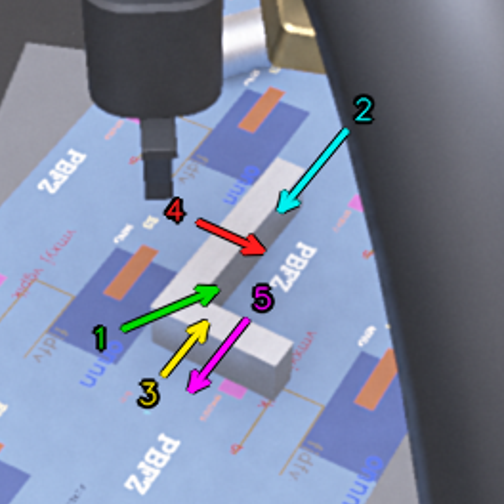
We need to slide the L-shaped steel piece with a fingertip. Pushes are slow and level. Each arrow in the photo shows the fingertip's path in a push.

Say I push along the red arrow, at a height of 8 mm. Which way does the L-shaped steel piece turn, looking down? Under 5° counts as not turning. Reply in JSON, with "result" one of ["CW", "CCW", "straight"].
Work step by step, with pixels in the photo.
The push goes from (199, 222) to (261, 250).
In the photo, it goes mostly right.
The center of mass is at (232, 282). Projected to the push's height, it's at (232, 290).
The push's line passes above the center of mass.
Pushing right, above the center of mass, turns it clockwise.
Answer: {"result": "CW"}
